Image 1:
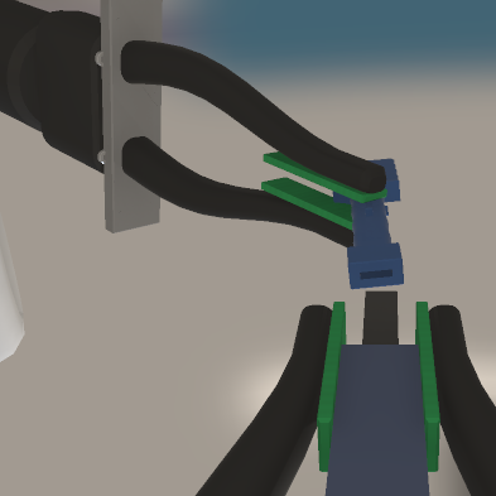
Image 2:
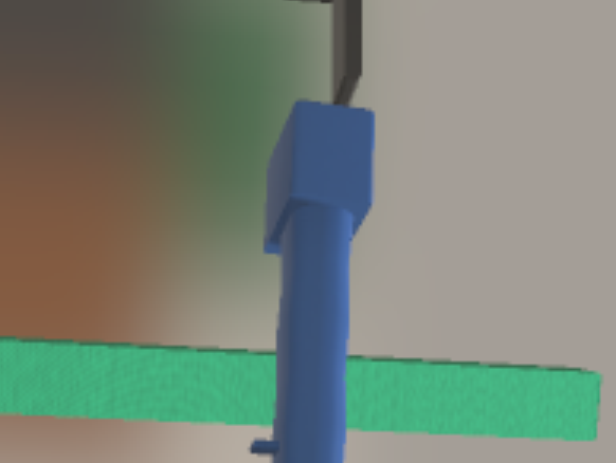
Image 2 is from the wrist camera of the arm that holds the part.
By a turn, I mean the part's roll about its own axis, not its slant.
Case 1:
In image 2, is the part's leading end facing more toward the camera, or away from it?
away

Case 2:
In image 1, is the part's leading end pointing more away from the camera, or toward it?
toward

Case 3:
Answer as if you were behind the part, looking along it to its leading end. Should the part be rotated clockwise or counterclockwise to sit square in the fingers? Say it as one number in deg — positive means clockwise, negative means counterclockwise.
-13
